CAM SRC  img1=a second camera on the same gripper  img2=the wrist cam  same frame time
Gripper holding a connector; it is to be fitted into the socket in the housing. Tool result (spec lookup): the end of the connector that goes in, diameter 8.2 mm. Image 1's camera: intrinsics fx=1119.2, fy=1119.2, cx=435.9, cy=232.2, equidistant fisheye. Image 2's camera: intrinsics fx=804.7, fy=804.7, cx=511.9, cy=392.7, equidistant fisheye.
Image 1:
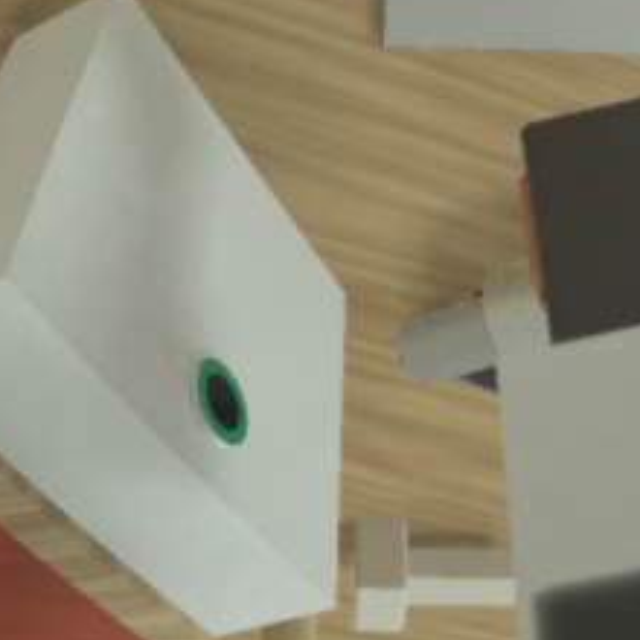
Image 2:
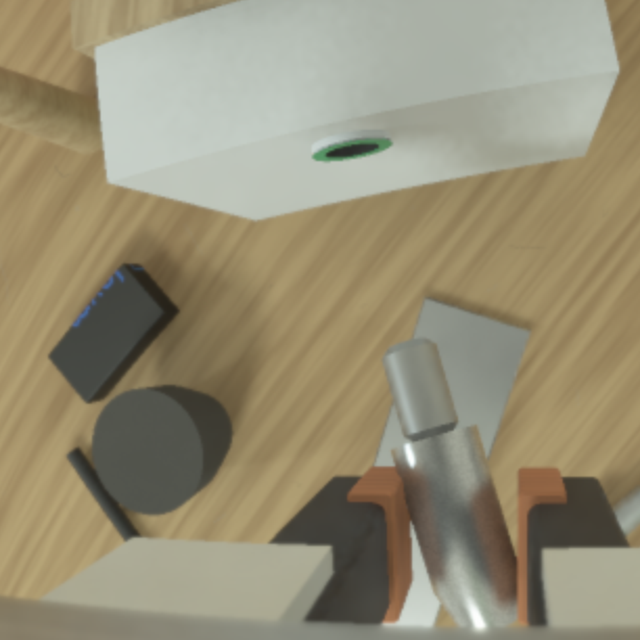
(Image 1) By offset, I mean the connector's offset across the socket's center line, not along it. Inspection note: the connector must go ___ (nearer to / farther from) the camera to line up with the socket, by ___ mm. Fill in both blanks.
Farther from, 9.2 mm
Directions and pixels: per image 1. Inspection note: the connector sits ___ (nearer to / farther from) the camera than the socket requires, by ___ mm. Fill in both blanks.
Nearer to, 9.2 mm
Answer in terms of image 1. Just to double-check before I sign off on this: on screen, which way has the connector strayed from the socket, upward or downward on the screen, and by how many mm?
Downward, 2.3 mm
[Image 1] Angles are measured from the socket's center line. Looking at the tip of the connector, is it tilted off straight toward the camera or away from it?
Away
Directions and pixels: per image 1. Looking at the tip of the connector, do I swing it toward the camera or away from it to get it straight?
Toward
